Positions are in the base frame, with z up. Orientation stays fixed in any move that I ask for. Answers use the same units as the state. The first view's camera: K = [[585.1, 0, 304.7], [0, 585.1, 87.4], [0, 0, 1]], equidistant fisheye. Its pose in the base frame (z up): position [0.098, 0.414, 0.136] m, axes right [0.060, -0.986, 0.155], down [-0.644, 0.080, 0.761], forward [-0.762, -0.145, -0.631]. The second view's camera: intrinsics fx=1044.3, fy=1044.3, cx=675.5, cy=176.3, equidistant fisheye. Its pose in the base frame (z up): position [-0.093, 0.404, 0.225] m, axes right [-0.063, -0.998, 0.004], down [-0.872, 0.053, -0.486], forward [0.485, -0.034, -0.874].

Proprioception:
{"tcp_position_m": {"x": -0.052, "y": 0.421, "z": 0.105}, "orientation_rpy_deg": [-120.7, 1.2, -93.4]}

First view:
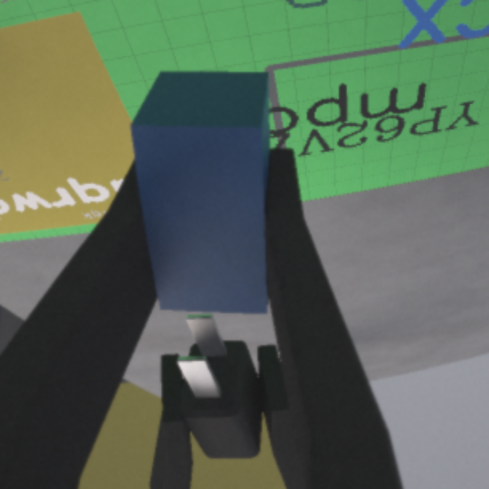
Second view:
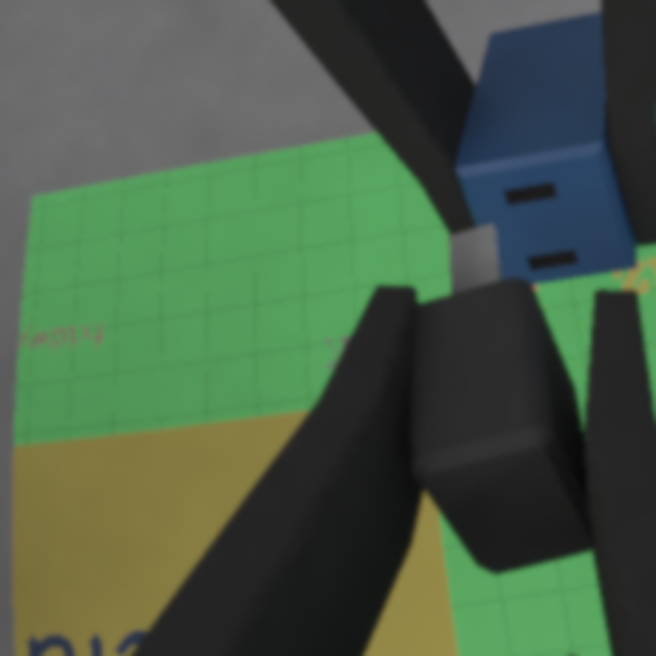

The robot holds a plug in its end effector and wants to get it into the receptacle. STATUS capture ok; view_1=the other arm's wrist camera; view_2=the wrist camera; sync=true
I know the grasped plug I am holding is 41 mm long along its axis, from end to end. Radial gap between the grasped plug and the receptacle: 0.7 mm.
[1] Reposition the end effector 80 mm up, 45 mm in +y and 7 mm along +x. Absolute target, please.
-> {"x": -0.045, "y": 0.466, "z": 0.185}

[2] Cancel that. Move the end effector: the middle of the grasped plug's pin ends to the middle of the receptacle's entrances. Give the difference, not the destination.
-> {"x": 0.011, "y": -0.006, "z": -0.010}

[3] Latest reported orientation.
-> [-120.7, 1.2, -93.4]
